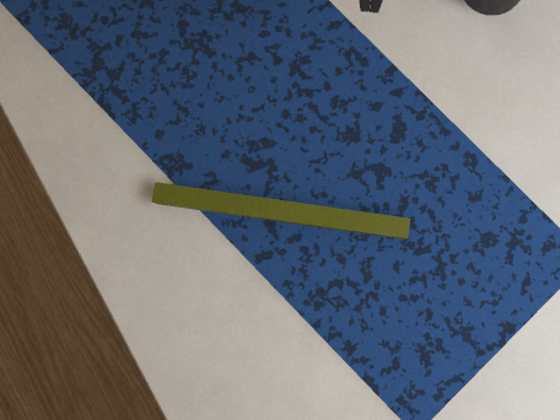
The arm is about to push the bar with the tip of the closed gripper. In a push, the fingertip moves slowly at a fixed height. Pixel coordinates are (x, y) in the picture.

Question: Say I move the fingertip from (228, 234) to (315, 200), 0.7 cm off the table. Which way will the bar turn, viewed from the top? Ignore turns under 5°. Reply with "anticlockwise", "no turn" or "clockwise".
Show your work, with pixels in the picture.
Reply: In the picture, it goes mostly right.
The center of mass is at (281, 211).
The push's line passes through the center of mass.
Pushing right, through the center of mass, slides it with almost no turn.
Answer: no turn
